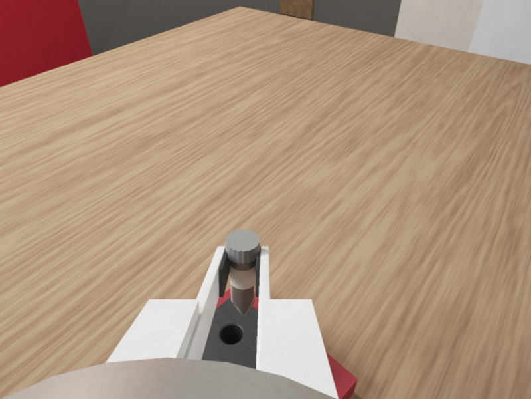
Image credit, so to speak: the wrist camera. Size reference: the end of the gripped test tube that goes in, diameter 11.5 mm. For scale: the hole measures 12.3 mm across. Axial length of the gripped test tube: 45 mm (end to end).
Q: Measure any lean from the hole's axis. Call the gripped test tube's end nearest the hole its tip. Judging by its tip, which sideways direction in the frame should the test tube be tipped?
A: Right

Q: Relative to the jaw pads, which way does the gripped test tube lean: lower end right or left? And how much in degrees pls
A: 1.3° left

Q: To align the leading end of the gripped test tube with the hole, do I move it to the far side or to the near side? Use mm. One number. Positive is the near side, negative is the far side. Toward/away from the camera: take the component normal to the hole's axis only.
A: -10.6

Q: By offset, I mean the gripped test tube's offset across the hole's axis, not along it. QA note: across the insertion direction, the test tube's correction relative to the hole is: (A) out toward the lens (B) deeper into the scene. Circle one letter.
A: B

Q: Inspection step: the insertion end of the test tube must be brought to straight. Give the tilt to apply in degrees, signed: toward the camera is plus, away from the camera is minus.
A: -4.8°

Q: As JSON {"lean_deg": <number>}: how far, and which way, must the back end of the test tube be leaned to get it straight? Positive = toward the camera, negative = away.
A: {"lean_deg": 4.8}
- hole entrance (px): (231, 333)
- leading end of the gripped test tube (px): (243, 312)
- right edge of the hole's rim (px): (242, 332)
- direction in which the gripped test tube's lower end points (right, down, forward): [-0.02, 0.82, 0.57]
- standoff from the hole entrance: 33.1 mm
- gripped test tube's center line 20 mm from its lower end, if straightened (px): (242, 286)
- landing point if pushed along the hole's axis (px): (245, 349)
